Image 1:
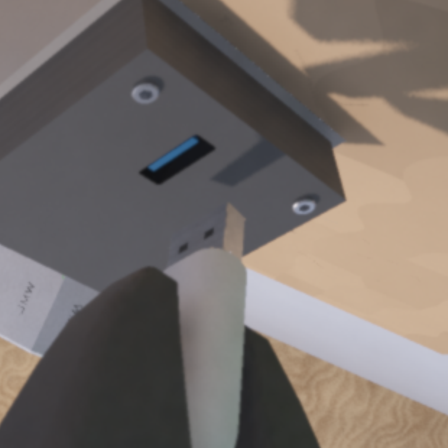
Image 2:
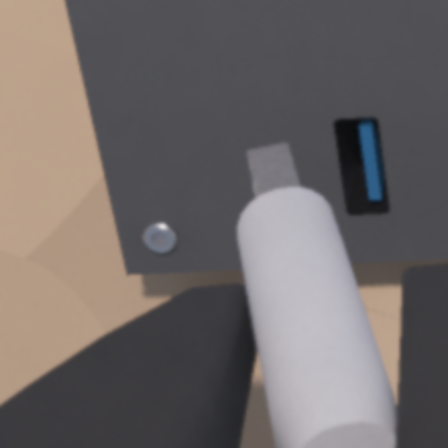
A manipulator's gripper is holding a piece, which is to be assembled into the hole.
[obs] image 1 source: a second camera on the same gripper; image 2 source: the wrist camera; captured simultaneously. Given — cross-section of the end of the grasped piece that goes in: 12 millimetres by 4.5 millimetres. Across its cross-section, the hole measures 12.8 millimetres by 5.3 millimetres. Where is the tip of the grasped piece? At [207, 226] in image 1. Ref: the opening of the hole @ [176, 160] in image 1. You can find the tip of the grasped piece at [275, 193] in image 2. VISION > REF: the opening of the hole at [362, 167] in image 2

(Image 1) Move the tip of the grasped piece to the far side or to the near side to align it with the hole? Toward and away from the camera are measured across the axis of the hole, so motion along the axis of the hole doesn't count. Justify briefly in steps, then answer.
Image 1: leading end at [207, 226], hole at [176, 160]
Image 2: leading end at [275, 193], hole at [362, 167]
Let g be the gap along the axis, d the offset away from image 1's camera, and s the offset to the right in image 1
s ≈ 3.5 mm
In image 1 it looks 11.2 mm out along the axis: 0.77 g + 0.64 d - 0.01 s = 11.2
In image 2 it looks -8.5 mm across the axis (right is positive): -0.96 d - 0.28 s = -8.5
Solving: g = 8.1 mm, d = 7.8 mm
=> near side
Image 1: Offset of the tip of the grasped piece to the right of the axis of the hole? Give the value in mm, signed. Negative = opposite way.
3.5
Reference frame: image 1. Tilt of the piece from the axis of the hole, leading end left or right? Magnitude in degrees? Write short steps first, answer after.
Leading end at [207, 226]
30 mm back along its center line: [191, 367]
If it were straight, that would be at [232, 394]
The difference has a component of 37.2 px left
At about 7.12 px/mm, that's 37.2 / 7.12 = 5.2 mm
Its back end leans asin(5.2 / 30) = 10° that way, so its leading end points right
=> right, 10°
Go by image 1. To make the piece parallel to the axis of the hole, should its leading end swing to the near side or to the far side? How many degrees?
near side, 14°
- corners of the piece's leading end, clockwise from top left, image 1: [171, 233], [227, 200], [245, 217], [189, 250]
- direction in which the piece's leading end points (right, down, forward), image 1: [0.14, -0.66, 0.73]
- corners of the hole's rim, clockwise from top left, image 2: [332, 119], [378, 116], [390, 213], [346, 216]
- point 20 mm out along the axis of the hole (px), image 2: [338, 264]
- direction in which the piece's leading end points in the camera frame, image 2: [-0.24, -0.33, 0.91]
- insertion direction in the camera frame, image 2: [0.06, -0.37, 0.93]
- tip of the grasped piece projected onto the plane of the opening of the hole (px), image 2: [288, 158]
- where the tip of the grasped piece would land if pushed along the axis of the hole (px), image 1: [202, 187]
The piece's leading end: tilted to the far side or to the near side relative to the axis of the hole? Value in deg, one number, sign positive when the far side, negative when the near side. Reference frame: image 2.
7
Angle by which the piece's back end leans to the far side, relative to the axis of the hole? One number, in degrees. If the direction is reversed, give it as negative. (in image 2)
-7
